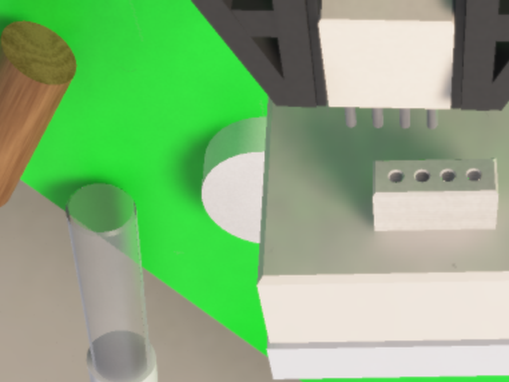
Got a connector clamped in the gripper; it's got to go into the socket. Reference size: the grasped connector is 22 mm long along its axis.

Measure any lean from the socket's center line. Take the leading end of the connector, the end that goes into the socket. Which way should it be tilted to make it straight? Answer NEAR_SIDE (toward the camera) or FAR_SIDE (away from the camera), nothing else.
NEAR_SIDE
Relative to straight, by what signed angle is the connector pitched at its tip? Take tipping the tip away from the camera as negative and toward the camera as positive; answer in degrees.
-11°
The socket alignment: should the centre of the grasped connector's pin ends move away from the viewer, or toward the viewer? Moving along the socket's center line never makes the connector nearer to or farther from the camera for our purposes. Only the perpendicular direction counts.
Toward
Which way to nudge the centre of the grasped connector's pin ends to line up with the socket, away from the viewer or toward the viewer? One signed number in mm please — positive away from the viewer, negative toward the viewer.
-2.2
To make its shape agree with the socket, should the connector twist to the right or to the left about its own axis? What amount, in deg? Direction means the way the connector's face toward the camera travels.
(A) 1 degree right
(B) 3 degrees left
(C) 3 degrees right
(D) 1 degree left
C
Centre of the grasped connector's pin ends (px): (391, 123)
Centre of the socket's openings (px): (435, 175)
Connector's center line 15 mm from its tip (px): (388, 46)
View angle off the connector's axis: 35 degrees
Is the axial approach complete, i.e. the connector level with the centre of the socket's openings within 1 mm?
No
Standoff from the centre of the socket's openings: 7.1 mm
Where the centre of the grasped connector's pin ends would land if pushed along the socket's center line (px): (392, 163)
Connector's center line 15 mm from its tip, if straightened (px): (388, 27)
